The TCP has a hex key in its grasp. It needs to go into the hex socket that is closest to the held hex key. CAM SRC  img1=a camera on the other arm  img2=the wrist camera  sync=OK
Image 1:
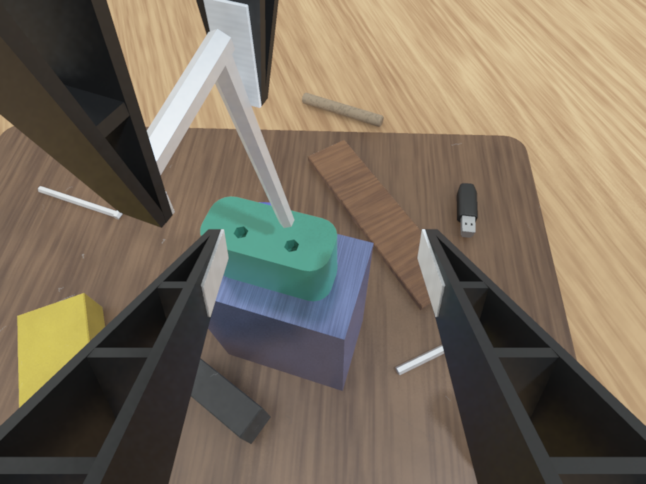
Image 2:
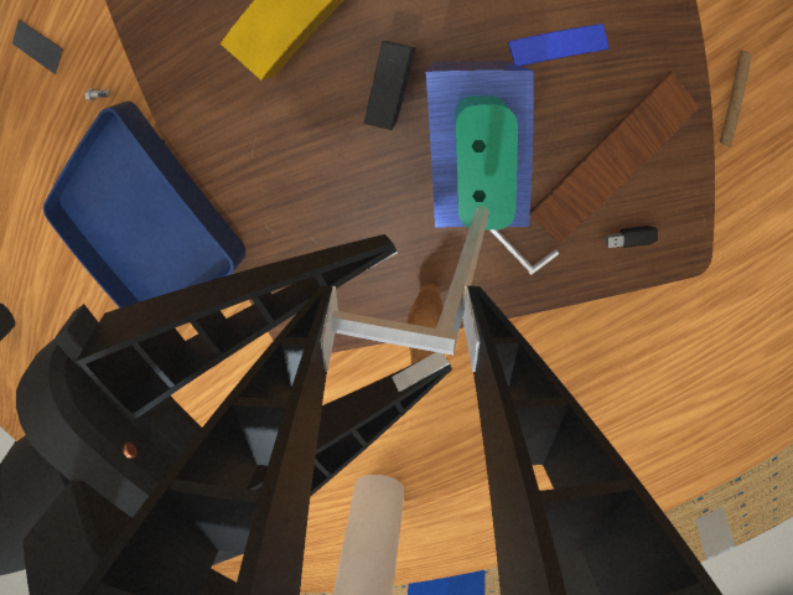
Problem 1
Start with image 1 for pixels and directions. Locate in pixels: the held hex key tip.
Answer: [287, 221]
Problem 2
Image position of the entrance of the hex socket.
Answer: [291, 245]
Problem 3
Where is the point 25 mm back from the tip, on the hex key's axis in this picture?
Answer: [270, 181]
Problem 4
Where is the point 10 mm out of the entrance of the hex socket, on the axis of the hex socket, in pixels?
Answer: [288, 230]
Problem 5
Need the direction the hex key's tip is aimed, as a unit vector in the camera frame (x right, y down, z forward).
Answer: [0.09, 0.36, 0.93]
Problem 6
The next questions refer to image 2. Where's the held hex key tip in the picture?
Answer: [482, 211]
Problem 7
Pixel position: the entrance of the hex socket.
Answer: [479, 196]
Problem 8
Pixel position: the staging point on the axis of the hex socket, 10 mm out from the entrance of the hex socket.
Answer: [481, 206]
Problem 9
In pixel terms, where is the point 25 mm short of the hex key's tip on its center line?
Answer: [472, 245]
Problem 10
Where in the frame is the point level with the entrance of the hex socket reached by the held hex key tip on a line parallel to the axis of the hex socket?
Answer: [479, 196]
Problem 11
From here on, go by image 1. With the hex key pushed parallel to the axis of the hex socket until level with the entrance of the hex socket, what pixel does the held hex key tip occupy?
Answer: [291, 245]
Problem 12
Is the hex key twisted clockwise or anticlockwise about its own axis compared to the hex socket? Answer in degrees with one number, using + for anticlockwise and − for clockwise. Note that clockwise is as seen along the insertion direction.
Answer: -5
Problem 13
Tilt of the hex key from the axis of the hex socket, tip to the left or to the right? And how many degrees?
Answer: 5 deg right
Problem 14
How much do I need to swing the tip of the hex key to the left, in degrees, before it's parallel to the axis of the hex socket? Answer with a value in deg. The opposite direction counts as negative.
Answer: 5
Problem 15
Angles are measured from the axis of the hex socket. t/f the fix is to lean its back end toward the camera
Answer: false
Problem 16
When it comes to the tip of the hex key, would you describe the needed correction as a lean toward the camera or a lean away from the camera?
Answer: Toward
